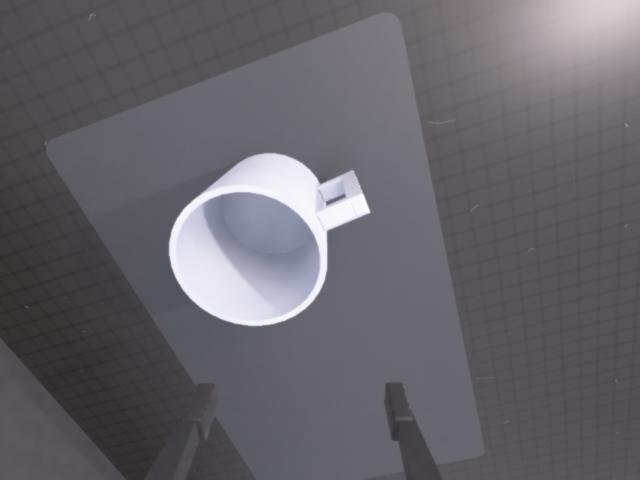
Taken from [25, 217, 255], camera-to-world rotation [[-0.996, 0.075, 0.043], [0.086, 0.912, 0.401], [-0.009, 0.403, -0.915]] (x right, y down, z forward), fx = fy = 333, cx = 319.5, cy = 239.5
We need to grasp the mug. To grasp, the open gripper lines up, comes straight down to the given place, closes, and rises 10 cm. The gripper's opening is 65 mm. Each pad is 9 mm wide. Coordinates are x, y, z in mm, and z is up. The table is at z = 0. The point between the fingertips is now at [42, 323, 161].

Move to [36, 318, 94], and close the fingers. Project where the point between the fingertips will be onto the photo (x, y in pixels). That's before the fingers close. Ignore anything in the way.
[318, 287]

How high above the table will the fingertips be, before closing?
94 mm

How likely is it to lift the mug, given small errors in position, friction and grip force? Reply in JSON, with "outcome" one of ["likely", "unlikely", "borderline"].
{"outcome": "borderline"}
